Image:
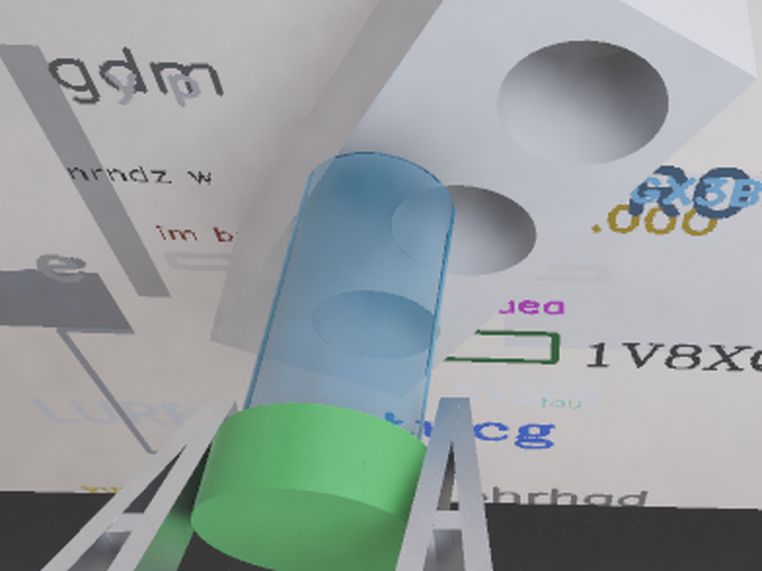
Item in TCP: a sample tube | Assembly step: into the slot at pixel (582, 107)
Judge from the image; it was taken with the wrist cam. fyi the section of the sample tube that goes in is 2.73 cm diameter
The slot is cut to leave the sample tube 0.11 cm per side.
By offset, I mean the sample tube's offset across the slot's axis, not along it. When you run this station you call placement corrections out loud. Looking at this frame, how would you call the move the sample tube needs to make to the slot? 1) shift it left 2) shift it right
2
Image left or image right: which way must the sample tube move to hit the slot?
Image right
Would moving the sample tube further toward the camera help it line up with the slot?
Yes
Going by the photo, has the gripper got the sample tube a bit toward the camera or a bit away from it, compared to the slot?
A bit away from the camera, 21.9 mm.
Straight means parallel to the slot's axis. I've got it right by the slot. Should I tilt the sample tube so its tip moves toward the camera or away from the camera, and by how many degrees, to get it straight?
Tip toward the camera, 2°
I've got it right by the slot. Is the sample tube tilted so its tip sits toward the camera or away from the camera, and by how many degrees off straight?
Tip away from the camera, 2°
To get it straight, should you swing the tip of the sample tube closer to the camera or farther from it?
closer
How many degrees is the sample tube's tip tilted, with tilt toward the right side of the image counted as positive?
2°
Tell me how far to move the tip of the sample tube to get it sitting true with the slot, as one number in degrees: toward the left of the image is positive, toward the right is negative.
2°
